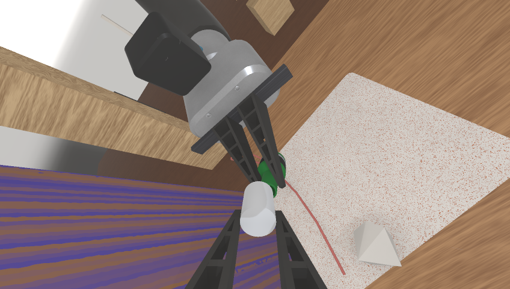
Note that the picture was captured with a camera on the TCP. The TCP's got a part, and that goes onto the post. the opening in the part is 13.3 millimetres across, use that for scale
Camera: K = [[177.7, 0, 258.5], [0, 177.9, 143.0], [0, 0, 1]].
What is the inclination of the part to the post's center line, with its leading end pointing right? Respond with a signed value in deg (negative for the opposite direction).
-8

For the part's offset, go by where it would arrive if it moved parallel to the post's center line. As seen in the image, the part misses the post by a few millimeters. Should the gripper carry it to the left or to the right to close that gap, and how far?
To the right, 5.1 mm

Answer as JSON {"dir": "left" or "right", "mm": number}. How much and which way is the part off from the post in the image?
{"dir": "left", "mm": 5.1}
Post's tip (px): (267, 191)
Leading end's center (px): (258, 193)
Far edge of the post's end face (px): (265, 199)
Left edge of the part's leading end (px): (244, 191)
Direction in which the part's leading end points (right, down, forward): [0.01, -0.29, 0.96]
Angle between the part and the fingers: 0°
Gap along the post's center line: 5.3 mm
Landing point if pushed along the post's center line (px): (259, 189)
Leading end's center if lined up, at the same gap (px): (266, 196)
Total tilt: 8°
